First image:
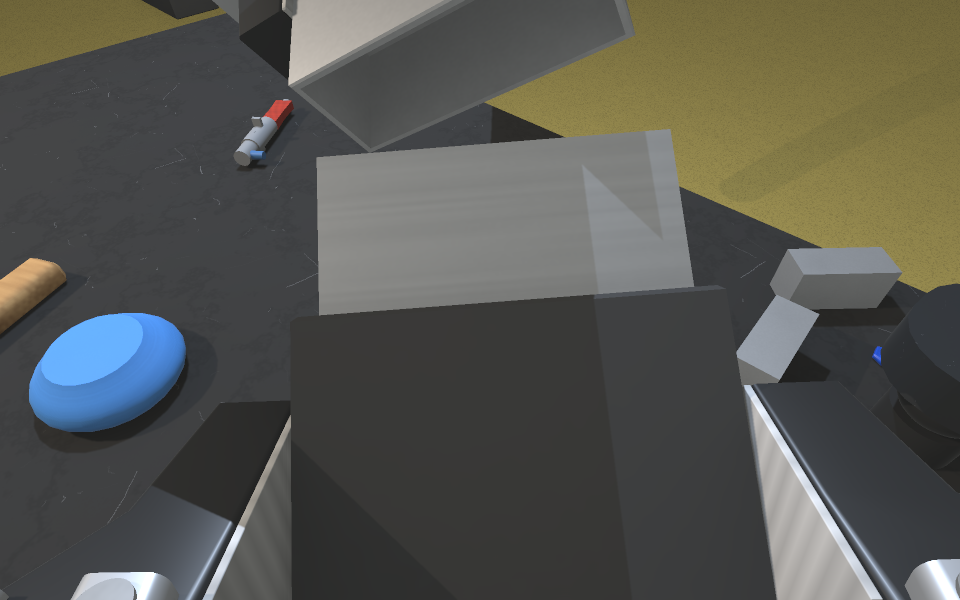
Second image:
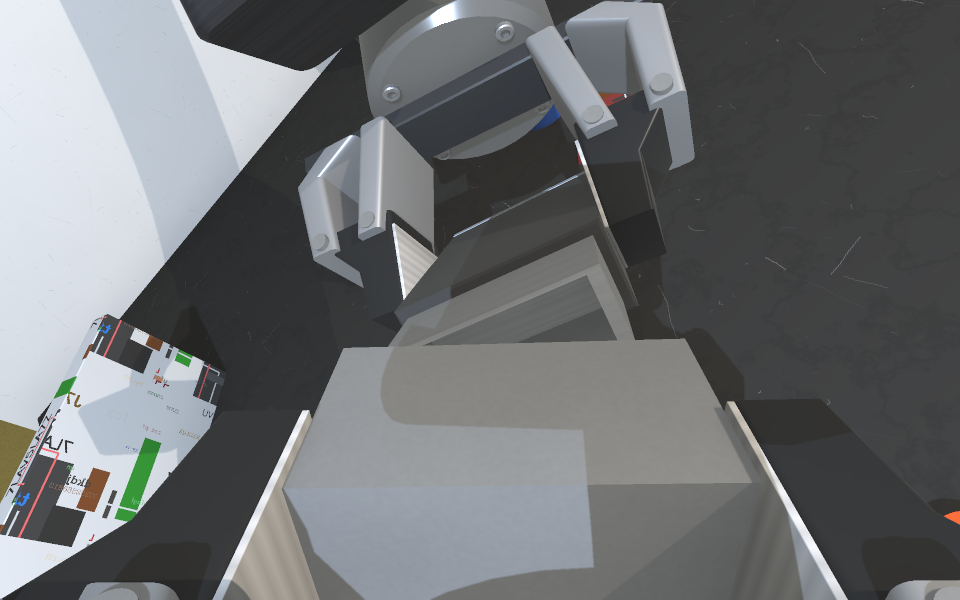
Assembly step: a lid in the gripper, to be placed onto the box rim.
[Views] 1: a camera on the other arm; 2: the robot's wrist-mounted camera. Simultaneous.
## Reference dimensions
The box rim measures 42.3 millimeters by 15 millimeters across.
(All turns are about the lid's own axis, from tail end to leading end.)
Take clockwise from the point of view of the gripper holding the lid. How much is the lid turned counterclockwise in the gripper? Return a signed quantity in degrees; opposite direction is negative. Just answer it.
0
